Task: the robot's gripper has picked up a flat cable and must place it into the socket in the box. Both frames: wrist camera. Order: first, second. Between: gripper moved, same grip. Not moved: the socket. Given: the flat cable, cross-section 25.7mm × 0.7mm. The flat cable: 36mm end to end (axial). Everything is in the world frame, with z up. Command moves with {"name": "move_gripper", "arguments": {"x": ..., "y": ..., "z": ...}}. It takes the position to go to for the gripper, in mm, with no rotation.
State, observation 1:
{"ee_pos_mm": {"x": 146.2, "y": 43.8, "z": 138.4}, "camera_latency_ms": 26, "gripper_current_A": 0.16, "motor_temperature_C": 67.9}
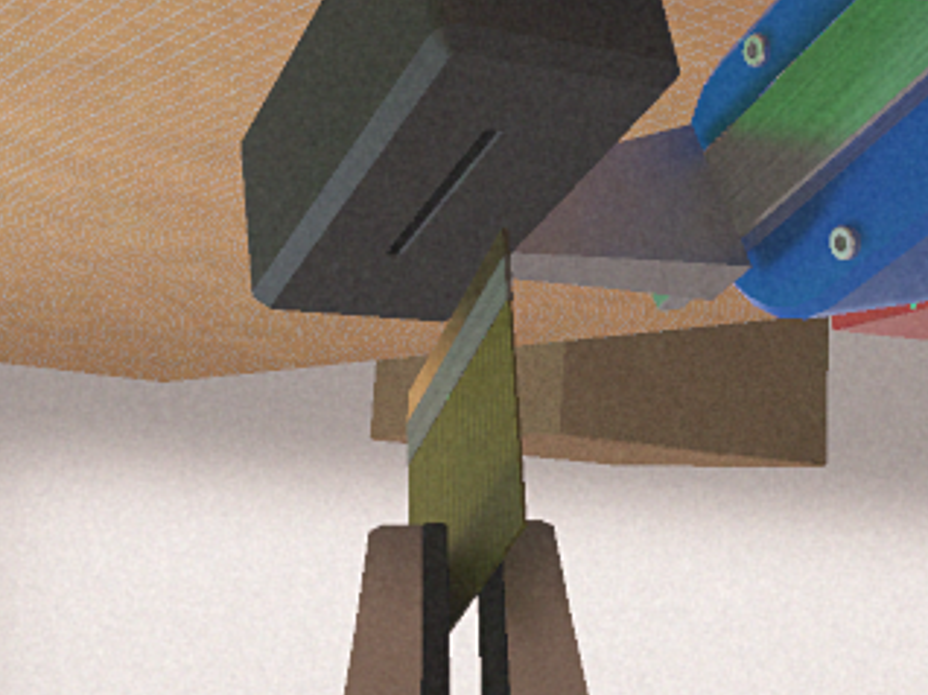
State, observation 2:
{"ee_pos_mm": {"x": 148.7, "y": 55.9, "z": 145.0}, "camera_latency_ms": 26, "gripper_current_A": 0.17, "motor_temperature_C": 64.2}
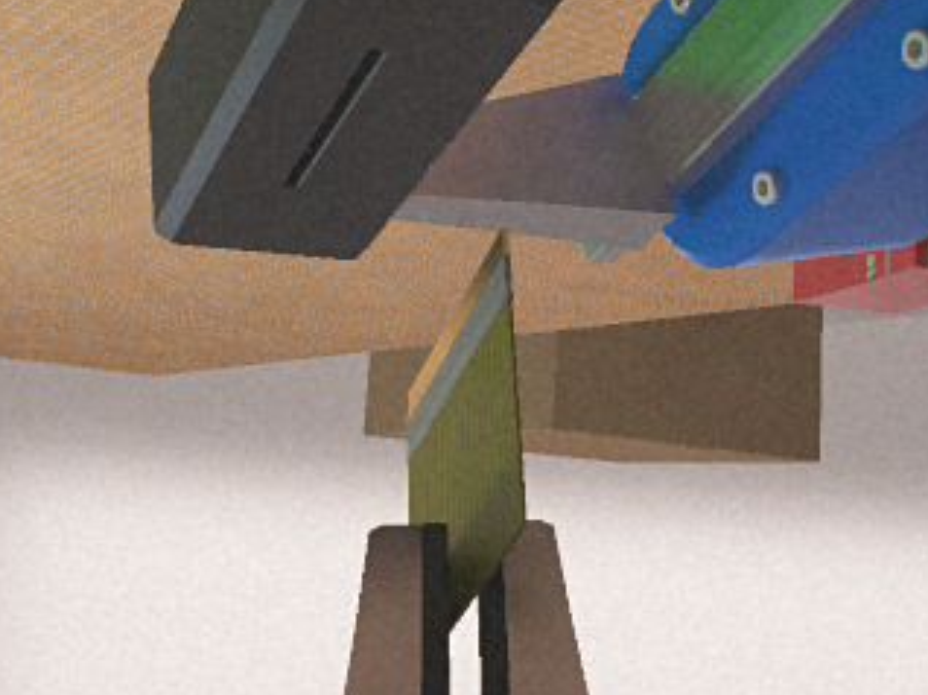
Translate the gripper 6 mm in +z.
{"name": "move_gripper", "arguments": {"x": 148.7, "y": 55.9, "z": 151.0}}
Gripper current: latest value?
0.17 A
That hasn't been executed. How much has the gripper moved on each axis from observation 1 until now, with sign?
{"x": 2.5, "y": 12.1, "z": 6.6}
